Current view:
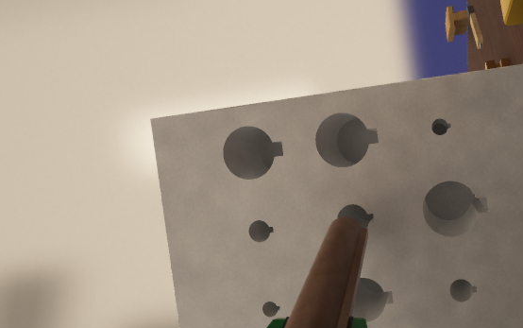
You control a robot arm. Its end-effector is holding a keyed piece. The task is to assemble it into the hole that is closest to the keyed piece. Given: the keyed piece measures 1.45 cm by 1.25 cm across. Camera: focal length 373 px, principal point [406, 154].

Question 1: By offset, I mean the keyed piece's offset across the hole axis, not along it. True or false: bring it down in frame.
False
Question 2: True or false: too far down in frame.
True
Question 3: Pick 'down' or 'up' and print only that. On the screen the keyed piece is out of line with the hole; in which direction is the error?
down
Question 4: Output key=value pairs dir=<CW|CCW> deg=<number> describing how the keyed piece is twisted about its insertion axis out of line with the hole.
dir=CW deg=7
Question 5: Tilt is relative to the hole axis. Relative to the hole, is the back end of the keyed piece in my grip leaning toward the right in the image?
Yes
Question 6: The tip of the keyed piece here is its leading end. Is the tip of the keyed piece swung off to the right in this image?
No.
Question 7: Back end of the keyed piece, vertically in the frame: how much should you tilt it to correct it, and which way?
13°, up
